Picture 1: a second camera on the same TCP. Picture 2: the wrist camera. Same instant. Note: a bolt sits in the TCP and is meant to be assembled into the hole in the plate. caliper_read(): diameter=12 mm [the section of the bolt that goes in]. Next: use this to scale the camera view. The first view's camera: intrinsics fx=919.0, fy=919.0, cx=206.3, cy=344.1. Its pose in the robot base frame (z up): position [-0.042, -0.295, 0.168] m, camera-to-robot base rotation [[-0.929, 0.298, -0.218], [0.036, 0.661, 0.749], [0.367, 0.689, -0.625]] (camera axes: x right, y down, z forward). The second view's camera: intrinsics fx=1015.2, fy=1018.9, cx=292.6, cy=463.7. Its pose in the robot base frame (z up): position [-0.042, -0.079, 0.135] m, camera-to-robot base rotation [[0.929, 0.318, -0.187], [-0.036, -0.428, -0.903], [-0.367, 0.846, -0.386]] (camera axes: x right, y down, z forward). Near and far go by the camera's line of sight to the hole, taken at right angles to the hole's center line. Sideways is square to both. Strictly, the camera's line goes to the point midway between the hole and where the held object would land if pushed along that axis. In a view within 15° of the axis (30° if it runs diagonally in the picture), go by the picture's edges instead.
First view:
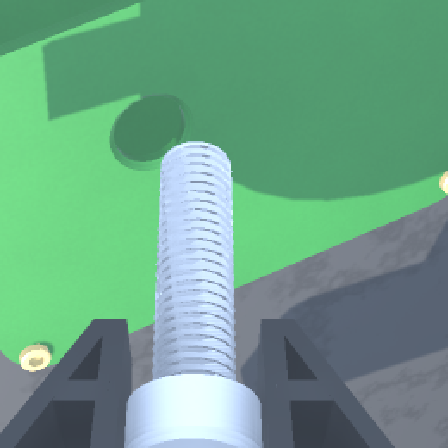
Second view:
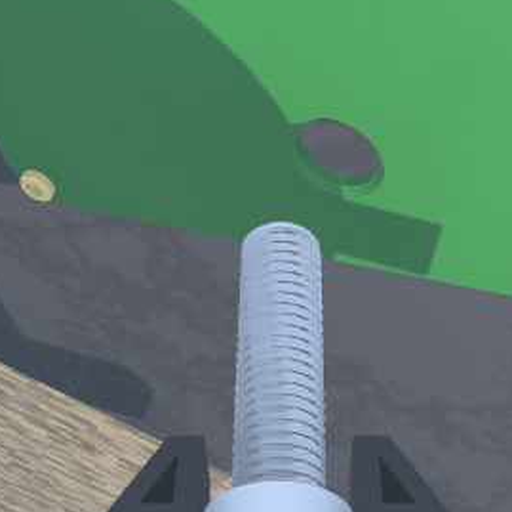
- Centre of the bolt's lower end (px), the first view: (196, 165)
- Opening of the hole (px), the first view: (152, 133)
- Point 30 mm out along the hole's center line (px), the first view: (214, 236)
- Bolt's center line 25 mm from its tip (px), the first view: (194, 286)
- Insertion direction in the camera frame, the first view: [-0.37, -0.69, 0.63]
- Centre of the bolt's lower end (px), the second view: (280, 249)
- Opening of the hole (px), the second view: (334, 158)
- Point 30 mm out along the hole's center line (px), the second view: (258, 317)
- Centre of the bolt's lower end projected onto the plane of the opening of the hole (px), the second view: (319, 169)
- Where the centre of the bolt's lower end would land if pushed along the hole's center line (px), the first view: (163, 114)

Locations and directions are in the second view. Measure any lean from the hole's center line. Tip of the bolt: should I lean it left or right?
Right.

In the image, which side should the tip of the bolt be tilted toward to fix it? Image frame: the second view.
Right

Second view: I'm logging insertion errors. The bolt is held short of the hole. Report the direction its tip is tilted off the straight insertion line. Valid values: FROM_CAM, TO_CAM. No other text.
FROM_CAM

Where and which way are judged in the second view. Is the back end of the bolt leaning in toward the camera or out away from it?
toward

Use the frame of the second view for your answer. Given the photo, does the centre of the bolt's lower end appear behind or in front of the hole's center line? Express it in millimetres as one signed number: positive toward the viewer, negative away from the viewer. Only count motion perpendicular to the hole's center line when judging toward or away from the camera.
-4

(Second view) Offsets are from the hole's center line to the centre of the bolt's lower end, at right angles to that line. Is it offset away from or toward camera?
Away

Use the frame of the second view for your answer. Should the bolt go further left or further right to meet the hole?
right

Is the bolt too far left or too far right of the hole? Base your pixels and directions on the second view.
left

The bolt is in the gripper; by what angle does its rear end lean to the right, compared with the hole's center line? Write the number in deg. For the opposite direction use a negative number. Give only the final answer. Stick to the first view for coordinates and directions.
-23.2

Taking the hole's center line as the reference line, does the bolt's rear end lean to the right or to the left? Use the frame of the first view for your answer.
Left
